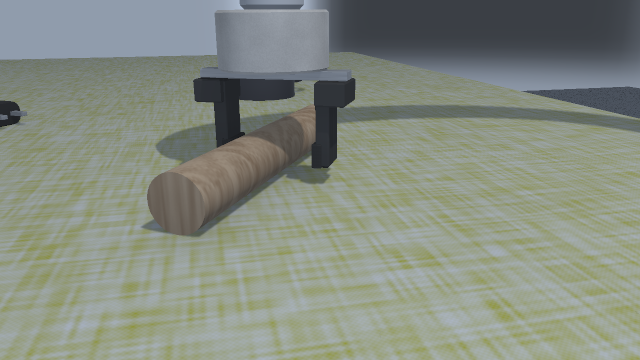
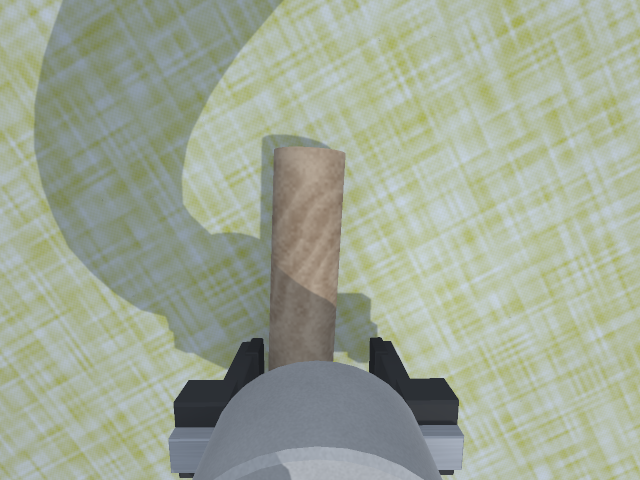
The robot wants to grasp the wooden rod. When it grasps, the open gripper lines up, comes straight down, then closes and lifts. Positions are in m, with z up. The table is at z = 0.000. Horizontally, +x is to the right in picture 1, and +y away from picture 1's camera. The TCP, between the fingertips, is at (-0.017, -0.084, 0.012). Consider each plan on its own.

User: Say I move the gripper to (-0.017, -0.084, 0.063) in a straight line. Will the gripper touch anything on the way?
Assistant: No.

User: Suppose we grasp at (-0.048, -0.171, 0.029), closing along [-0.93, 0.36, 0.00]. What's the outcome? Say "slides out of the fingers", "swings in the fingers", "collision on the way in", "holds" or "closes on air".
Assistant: slides out of the fingers

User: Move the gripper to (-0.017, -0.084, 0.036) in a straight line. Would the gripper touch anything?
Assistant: No

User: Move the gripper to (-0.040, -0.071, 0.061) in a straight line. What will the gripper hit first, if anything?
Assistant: Nothing

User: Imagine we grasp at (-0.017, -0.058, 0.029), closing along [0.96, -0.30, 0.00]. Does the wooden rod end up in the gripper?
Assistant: No.
